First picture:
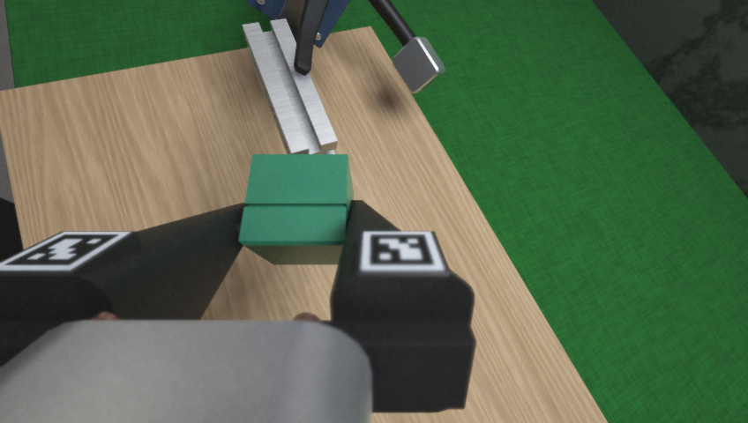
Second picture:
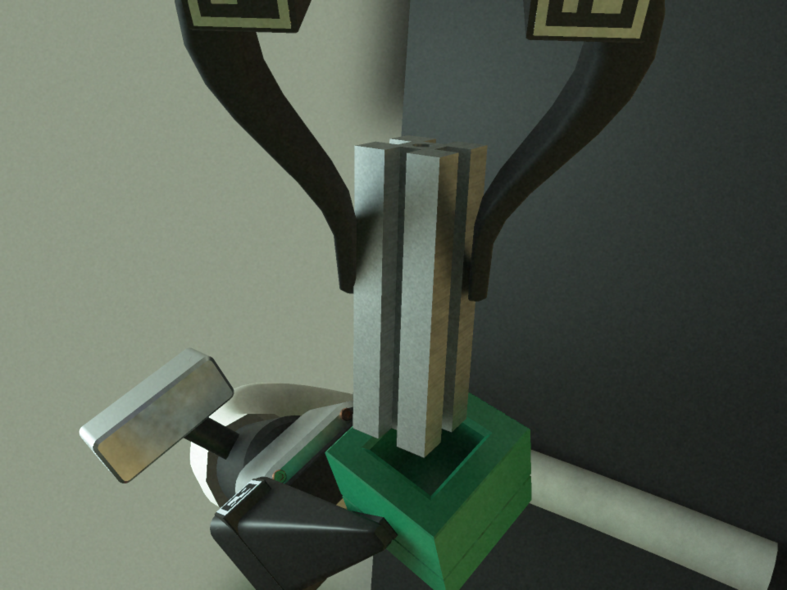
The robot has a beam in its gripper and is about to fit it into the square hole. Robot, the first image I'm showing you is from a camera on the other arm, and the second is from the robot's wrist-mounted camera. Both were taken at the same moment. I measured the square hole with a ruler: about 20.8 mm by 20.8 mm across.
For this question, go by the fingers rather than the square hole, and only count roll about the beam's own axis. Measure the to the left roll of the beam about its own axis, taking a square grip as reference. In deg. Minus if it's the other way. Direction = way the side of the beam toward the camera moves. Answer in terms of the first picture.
28
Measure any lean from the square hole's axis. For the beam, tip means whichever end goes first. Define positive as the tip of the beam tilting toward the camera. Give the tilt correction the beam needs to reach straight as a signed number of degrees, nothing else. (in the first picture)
3
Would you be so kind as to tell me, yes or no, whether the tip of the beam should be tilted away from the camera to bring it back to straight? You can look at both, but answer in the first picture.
No
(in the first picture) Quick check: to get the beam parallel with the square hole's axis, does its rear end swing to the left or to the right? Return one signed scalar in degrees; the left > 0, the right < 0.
-24
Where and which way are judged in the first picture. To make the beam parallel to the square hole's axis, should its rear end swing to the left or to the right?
right
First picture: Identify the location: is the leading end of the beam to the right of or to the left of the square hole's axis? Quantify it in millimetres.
right, 1.6 mm
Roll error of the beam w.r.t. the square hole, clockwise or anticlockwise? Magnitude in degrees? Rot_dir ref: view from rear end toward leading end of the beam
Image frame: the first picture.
anticlockwise, 11 degrees
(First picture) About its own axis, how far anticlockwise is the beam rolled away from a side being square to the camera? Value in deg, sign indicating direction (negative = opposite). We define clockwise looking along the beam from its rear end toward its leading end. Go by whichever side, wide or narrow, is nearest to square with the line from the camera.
11
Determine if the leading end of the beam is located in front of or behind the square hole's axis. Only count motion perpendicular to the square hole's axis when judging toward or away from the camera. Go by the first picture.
in front
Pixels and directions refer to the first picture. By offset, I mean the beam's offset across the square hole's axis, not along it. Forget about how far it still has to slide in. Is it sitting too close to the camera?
Yes
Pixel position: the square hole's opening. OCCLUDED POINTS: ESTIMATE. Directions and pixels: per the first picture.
(309, 175)
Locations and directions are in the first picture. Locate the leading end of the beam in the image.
(314, 157)
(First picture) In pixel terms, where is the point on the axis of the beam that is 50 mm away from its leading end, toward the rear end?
(278, 67)
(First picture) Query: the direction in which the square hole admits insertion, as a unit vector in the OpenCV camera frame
[0.00, 0.93, -0.36]
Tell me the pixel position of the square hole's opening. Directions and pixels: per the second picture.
(426, 440)
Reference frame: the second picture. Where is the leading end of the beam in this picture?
(410, 423)
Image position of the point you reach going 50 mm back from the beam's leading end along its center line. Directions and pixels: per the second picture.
(418, 225)
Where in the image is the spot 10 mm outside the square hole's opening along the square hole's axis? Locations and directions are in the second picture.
(421, 416)
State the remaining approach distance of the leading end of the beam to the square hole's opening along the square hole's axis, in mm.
7.9 mm
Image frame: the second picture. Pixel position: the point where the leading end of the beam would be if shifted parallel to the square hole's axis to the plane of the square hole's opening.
(414, 441)
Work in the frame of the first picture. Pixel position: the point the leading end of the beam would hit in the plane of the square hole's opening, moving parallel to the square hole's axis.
(313, 173)
